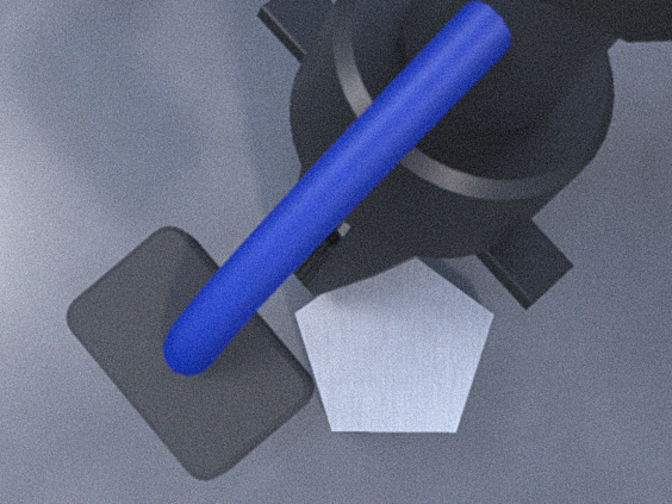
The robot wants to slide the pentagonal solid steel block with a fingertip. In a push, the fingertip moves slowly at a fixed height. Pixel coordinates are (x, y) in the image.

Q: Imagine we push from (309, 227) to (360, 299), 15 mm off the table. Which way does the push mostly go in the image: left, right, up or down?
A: down

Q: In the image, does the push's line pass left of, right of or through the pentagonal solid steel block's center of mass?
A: Through it

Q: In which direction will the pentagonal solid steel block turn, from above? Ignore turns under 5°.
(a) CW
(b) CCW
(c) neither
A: c
